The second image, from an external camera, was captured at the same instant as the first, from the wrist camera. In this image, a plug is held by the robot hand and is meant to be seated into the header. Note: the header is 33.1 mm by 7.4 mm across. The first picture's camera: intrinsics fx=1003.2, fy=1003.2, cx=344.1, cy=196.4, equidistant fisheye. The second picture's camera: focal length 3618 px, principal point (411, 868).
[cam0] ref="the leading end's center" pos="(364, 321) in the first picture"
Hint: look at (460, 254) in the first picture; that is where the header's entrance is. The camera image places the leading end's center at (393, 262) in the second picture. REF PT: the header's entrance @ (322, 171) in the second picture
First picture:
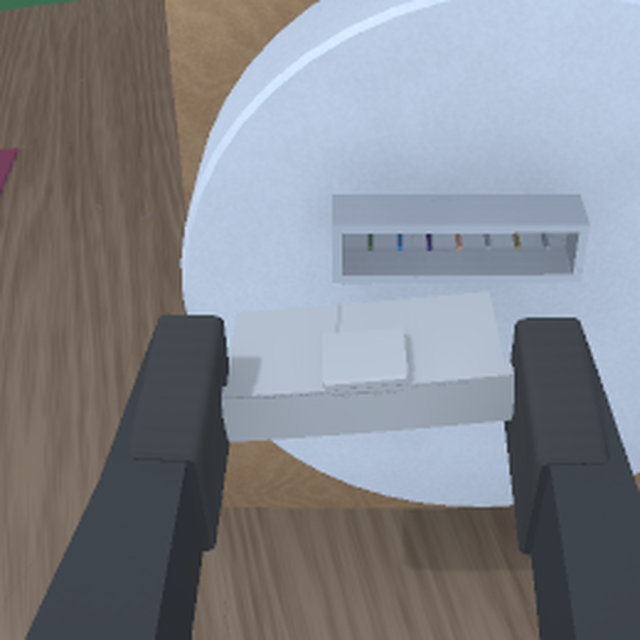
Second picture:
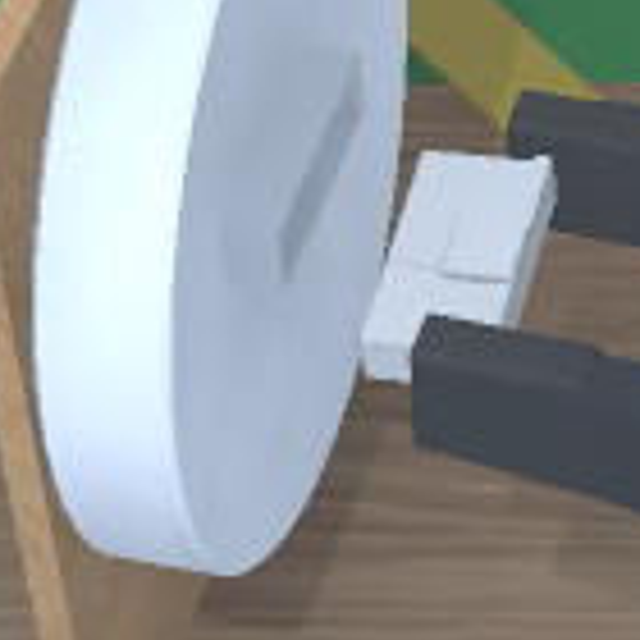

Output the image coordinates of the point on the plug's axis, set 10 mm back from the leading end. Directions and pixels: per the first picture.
(366, 372)

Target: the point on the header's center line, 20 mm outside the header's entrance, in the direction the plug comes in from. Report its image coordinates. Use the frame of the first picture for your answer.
(473, 351)

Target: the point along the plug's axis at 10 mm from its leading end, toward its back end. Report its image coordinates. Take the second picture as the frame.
(470, 270)

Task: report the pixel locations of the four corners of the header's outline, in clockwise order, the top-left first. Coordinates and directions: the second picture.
(357, 66), (361, 110), (286, 280), (281, 236)

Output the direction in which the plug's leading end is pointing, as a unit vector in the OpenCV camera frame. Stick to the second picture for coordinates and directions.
[-0.96, -0.14, 0.24]

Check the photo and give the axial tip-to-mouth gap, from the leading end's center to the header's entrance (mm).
13.6 mm

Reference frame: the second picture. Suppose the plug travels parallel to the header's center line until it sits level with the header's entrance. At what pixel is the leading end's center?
(291, 245)

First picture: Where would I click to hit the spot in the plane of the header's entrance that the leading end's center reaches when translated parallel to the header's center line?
(364, 258)

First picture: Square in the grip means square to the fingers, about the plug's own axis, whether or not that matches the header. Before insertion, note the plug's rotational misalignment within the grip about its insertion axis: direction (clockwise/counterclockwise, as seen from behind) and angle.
Counterclockwise, 5°

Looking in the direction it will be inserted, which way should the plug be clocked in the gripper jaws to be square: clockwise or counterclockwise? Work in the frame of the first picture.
Clockwise

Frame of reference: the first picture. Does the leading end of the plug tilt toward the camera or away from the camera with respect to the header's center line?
Away

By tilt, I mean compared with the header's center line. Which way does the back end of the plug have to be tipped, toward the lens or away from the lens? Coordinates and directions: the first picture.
Away from the lens

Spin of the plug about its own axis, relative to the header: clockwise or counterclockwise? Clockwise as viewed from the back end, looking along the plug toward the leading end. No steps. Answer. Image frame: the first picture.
Counterclockwise

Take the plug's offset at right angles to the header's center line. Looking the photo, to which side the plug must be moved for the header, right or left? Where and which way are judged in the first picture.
Right

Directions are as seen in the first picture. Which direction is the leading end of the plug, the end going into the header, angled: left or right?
left

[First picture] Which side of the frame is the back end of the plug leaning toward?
Right

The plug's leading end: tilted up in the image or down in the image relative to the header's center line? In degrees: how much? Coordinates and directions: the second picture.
Down, 3 degrees

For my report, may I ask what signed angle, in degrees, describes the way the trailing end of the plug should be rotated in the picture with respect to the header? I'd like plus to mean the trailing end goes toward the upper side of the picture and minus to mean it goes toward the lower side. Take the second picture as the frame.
-3°
